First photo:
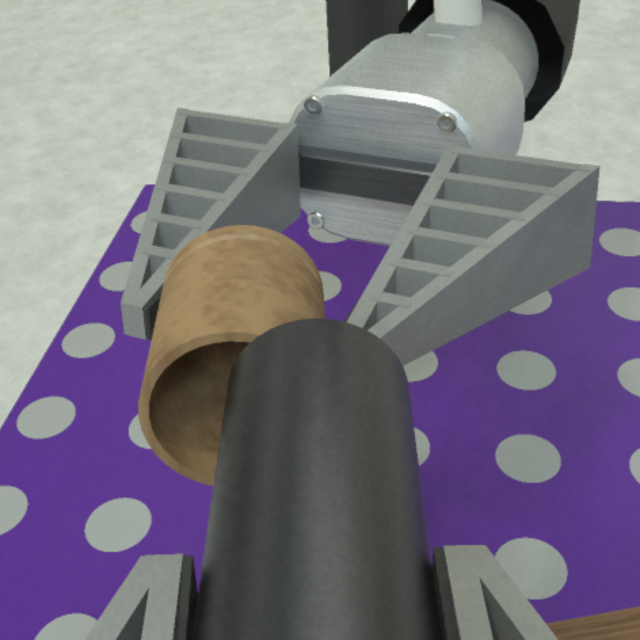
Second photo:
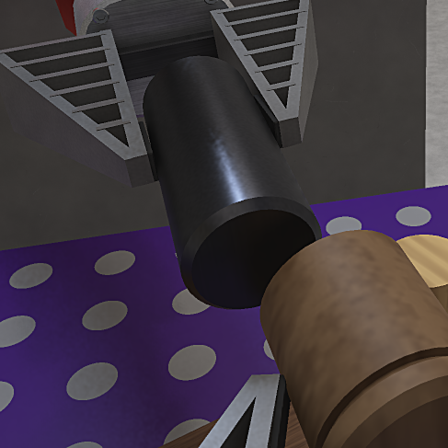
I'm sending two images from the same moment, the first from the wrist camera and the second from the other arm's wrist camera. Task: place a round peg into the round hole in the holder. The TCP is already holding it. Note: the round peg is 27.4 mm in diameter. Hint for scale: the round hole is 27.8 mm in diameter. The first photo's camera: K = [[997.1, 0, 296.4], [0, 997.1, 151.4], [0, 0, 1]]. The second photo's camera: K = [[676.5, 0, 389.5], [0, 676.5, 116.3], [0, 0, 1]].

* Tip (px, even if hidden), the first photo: (317, 388)
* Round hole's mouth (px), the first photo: (234, 413)
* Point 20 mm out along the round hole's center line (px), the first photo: (228, 502)
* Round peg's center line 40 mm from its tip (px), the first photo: (316, 603)
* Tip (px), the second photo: (256, 260)
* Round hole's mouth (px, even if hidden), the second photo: (337, 293)
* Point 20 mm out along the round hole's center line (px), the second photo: (303, 232)
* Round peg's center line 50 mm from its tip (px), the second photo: (207, 130)
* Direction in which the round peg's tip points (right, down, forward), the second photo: [0.40, 0.48, -0.78]
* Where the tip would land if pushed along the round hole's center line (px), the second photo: (265, 282)
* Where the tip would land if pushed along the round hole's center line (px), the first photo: (316, 363)
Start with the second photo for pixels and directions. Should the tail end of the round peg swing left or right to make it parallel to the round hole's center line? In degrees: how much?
Left, 1.8 degrees
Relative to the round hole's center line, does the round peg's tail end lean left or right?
Right
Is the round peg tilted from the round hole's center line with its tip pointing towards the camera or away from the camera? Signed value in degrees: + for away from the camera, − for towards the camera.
-0.6
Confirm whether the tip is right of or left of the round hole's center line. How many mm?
Left, 11 mm
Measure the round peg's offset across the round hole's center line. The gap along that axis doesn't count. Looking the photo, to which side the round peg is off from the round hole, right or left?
Left
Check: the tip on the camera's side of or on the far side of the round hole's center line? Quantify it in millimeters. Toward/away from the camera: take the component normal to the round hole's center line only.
Camera's side, 12 mm
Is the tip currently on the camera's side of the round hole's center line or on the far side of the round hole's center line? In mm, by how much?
Camera's side, 12 mm
